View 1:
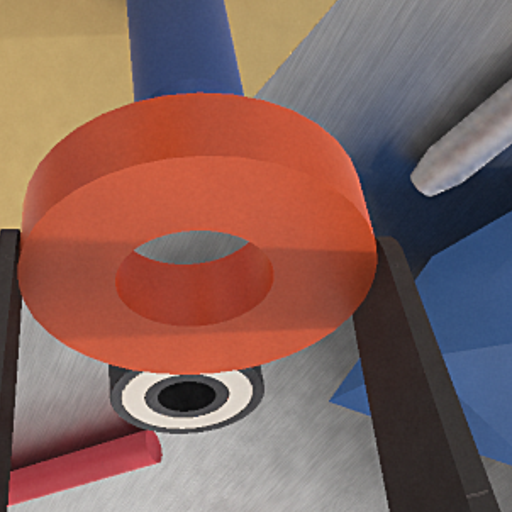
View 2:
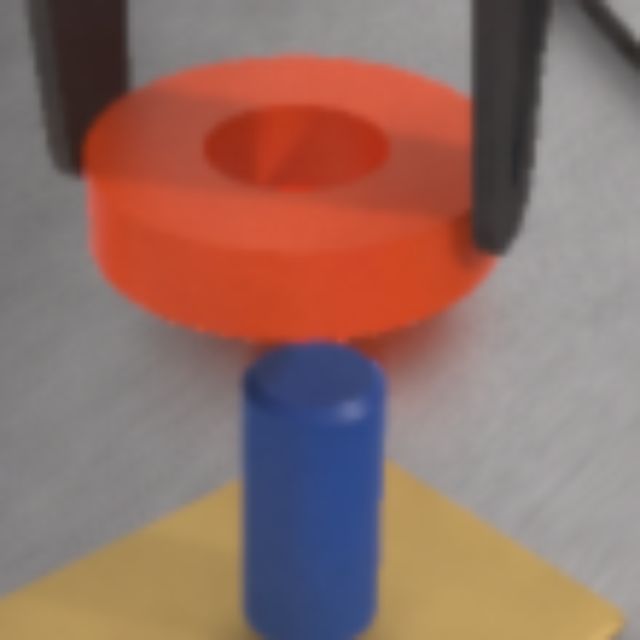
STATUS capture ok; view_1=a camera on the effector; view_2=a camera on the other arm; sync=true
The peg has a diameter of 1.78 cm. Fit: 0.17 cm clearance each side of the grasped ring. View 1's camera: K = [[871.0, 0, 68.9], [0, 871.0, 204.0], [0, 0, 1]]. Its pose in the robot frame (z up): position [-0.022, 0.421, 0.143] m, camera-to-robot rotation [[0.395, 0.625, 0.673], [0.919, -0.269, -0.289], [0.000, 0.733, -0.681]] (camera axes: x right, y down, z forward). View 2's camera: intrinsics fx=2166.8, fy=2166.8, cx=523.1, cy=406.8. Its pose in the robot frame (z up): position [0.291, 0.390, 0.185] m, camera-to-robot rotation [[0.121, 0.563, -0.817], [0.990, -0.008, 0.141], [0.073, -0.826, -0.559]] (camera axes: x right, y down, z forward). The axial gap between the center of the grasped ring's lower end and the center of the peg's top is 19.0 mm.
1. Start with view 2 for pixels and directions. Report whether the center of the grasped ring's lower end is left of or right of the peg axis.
Left
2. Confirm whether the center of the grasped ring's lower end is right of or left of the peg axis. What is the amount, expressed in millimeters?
2.3 mm left
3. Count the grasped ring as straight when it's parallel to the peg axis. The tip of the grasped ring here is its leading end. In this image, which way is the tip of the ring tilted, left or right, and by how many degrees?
Right, 2 degrees
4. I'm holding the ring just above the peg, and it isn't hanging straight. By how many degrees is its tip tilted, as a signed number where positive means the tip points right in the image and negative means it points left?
2°
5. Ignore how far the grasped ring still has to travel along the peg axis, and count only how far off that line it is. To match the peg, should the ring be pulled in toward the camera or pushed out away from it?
Pulled in
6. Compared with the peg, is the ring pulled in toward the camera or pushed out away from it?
Pushed out
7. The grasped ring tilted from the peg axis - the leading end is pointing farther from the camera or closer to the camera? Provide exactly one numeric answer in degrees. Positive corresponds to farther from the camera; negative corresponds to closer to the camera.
0
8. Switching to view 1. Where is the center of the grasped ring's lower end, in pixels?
(188, 218)
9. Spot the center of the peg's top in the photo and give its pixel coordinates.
(192, 128)
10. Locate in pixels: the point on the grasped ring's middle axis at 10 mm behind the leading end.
(193, 273)
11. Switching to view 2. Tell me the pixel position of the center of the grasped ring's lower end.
(298, 233)
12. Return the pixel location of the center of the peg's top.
(315, 373)
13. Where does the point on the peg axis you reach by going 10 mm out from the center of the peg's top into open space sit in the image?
(316, 302)
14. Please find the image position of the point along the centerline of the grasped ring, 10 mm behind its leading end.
(296, 156)
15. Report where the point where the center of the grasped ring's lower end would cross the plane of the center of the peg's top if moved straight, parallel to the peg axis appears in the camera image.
(296, 369)
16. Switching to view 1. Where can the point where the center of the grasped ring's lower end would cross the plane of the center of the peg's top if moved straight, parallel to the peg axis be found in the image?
(177, 129)
